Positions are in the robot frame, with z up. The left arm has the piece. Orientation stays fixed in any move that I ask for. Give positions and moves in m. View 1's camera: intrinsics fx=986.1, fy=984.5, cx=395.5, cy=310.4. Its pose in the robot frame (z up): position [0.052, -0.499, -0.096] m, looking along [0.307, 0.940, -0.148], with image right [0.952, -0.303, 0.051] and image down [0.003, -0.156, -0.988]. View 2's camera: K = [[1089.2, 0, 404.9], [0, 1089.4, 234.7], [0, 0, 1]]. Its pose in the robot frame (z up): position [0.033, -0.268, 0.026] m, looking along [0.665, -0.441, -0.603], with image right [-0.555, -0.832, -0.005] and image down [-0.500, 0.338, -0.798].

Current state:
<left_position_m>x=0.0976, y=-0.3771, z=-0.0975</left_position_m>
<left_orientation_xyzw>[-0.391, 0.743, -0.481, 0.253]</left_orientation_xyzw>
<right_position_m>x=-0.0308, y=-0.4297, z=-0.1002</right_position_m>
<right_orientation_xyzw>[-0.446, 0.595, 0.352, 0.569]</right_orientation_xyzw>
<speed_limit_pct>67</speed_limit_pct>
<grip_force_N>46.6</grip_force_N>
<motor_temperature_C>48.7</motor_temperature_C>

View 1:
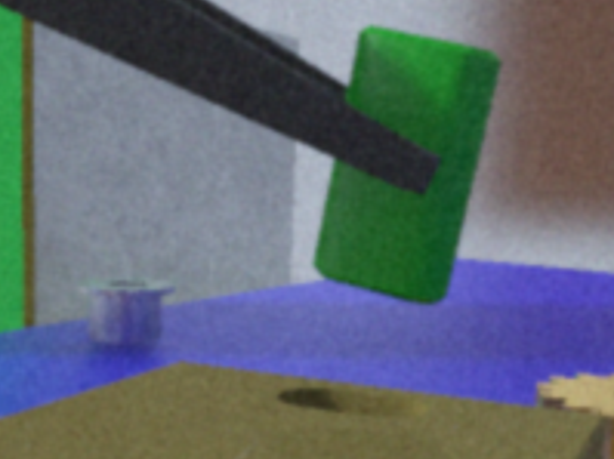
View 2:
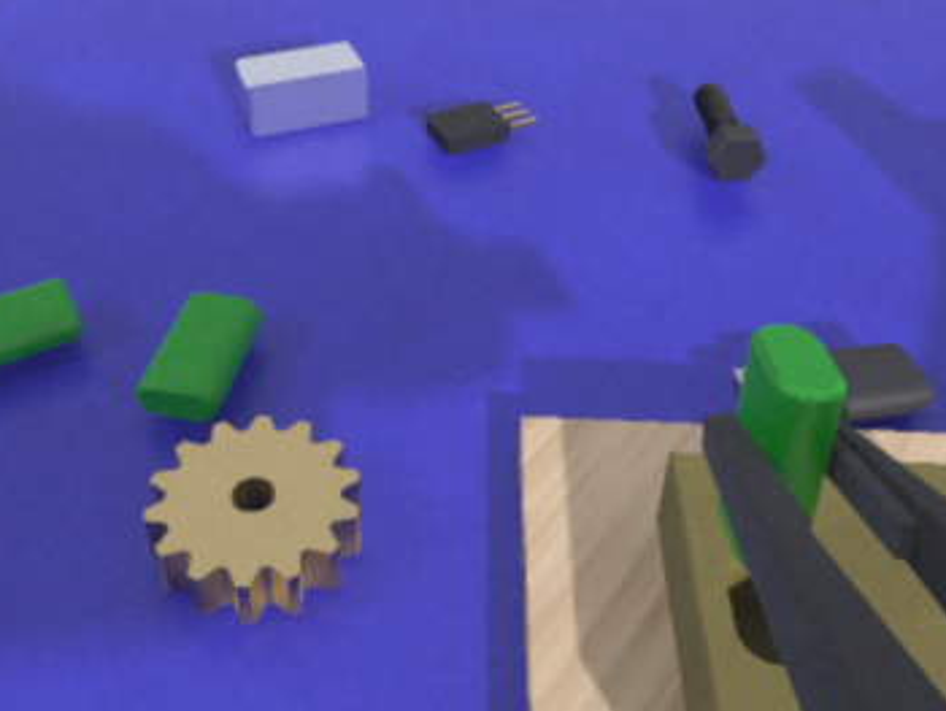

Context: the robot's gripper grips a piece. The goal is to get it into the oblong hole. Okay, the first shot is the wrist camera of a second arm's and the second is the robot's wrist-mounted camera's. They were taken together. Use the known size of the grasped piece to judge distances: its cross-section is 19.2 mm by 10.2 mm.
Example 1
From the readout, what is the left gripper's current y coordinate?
-0.3771
